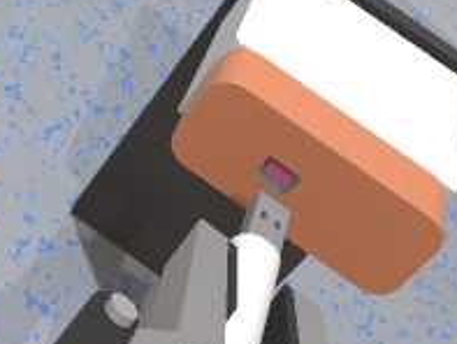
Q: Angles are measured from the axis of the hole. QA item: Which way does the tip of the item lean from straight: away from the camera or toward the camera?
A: The tip leans 3° toward the camera.
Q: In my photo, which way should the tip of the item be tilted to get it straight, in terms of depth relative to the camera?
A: Away from the camera
